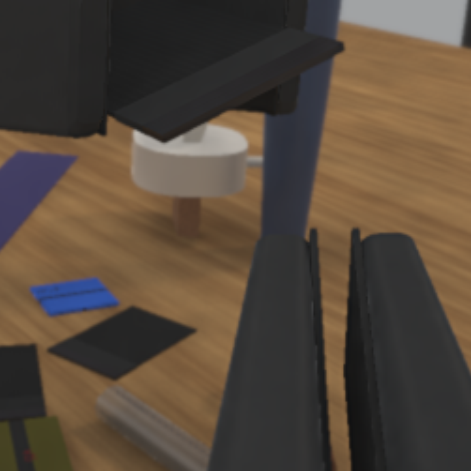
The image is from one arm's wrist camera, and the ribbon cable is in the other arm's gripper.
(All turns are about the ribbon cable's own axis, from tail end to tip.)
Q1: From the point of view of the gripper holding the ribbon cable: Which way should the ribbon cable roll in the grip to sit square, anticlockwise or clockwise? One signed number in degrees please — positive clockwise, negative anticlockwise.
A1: -19
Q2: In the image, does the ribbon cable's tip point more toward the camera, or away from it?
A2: Toward
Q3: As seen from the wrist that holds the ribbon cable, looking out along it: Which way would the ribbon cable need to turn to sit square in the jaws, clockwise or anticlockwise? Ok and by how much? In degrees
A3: Anticlockwise, 19°
